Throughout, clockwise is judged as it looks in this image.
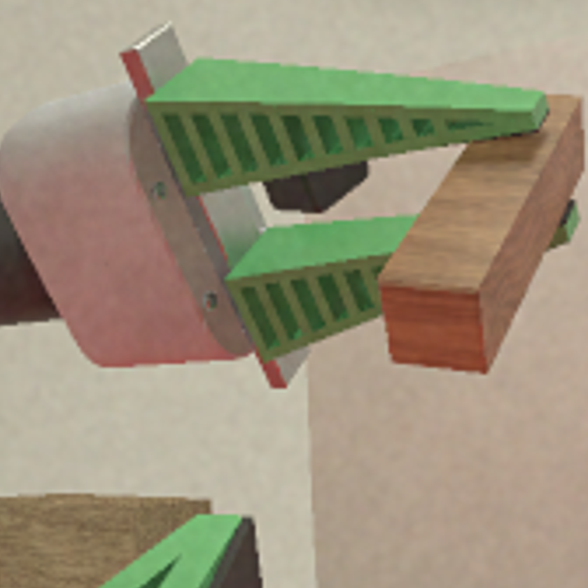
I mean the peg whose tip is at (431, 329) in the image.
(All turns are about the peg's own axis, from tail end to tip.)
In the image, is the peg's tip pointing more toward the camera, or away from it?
toward

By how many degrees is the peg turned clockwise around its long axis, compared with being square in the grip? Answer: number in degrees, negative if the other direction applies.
12
